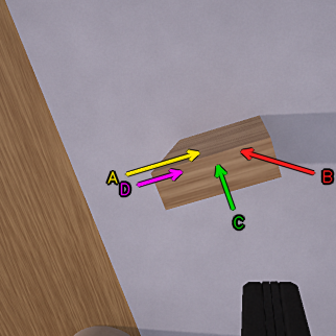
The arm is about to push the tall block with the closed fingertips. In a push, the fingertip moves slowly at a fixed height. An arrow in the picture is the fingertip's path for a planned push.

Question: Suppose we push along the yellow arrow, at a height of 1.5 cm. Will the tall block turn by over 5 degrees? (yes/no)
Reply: no
